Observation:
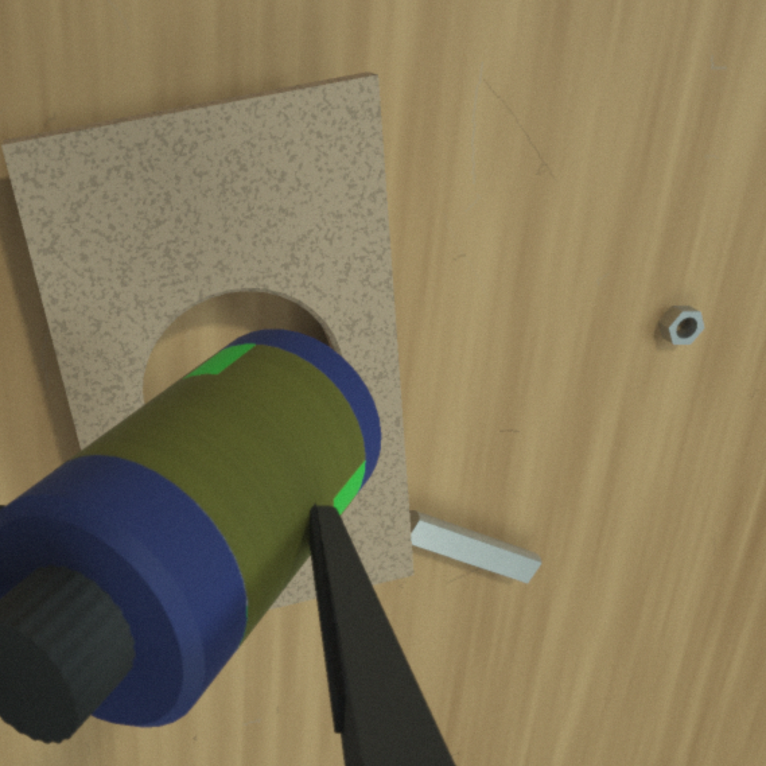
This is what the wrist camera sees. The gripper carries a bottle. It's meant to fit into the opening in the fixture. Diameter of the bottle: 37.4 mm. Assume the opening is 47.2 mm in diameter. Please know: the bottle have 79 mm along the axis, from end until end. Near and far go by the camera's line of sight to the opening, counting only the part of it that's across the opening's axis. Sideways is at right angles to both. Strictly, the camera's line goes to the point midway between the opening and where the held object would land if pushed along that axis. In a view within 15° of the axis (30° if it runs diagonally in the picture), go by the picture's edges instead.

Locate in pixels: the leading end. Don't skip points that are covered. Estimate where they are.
(293,416)
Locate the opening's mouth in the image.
(243,388)
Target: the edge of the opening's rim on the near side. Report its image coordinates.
(201,304)
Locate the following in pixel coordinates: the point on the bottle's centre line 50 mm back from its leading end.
(147,556)
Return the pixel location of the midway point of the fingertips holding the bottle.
(157,519)
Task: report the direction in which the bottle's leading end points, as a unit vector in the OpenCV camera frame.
[0.50, -0.39, 0.77]
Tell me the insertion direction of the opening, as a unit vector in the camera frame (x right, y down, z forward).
[-0.17, -0.41, 0.90]
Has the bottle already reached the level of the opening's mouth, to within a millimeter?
No
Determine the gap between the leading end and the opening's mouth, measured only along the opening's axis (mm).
37 mm
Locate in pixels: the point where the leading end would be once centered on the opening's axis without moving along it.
(278,466)
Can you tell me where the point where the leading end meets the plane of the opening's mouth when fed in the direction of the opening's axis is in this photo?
(254,344)
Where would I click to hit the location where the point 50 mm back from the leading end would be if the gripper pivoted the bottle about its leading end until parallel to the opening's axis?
(377,572)
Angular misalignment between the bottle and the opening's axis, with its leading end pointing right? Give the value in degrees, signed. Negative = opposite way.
36
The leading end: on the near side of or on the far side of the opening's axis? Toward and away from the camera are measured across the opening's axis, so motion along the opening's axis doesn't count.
Near side
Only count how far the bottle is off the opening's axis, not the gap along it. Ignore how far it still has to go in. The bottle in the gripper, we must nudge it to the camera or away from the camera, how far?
Away from the camera, 9 mm.
